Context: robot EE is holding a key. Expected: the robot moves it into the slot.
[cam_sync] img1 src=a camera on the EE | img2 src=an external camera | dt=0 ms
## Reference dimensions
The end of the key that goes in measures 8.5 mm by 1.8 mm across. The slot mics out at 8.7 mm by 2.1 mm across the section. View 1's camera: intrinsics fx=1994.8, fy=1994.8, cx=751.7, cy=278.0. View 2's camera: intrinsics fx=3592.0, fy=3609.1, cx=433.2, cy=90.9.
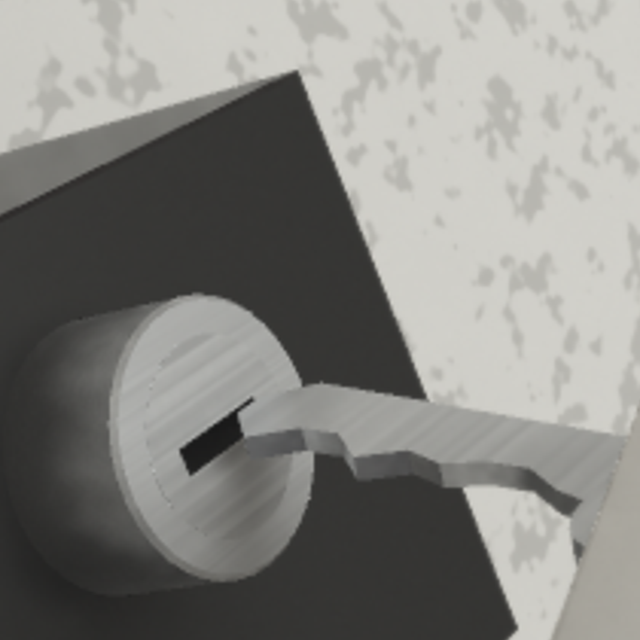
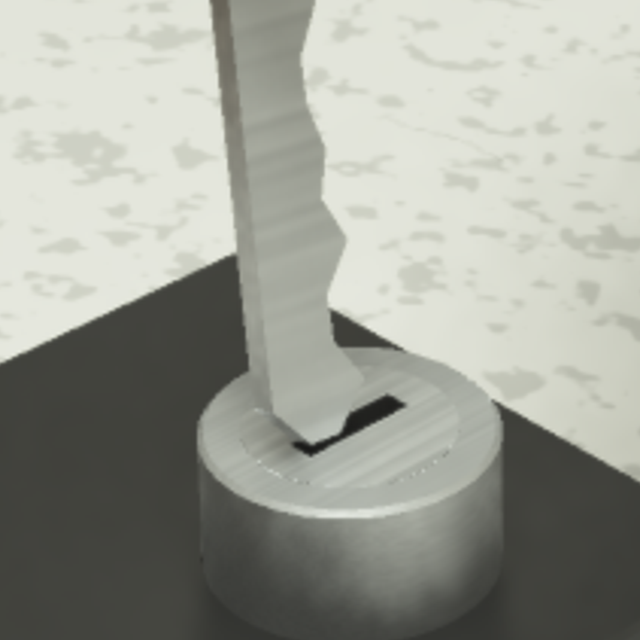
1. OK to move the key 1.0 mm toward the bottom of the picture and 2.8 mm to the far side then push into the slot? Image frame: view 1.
No. That move goes the wrong way. Tilt the key's back end 16 degrees toward the top of the picture and 2 degrees to the far side, pivoting on its tip. Roll it 3 degrees clockwise, as seen from its back end. Shift the key 1.0 mm toward the bottom of the picture and 2.8 mm to the near side. Then slide it straight in.
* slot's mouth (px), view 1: [221, 435]
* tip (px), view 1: [252, 415]
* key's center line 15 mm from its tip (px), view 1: [420, 447]
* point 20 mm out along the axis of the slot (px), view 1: [453, 393]
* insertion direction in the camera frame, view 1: [-0.88, 0.17, 0.45]
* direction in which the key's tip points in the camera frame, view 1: [-0.87, -0.11, 0.47]
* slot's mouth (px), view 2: [349, 425]
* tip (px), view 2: [315, 436]
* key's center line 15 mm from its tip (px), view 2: [292, 213]
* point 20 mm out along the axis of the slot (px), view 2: [342, 159]
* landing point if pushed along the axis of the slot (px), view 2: [316, 443]
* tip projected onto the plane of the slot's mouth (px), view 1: [246, 416]
